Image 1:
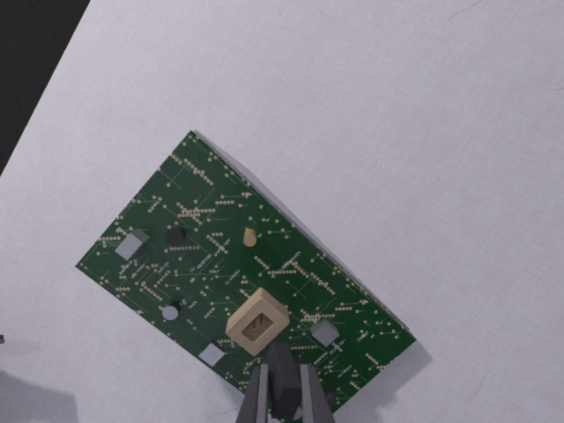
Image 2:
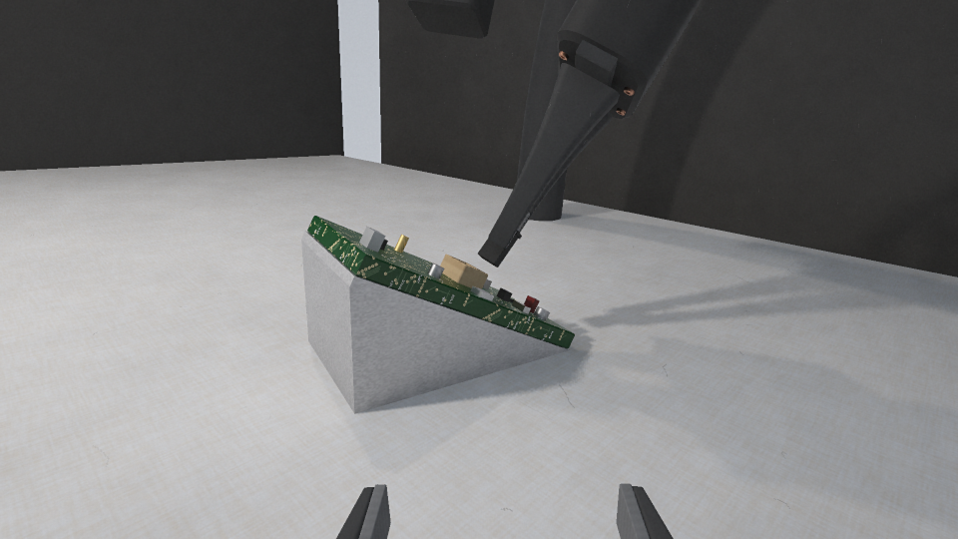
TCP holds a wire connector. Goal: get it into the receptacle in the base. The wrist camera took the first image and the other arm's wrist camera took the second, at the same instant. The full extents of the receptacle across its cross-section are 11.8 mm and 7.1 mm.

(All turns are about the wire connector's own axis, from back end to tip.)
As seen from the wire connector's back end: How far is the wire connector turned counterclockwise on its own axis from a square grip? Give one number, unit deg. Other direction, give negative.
-19
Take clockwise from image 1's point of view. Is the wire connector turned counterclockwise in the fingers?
No
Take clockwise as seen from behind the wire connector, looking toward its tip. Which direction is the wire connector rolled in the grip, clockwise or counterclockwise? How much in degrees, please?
Clockwise, 19°
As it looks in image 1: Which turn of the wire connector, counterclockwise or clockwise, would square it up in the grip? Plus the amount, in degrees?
Counterclockwise, 19°
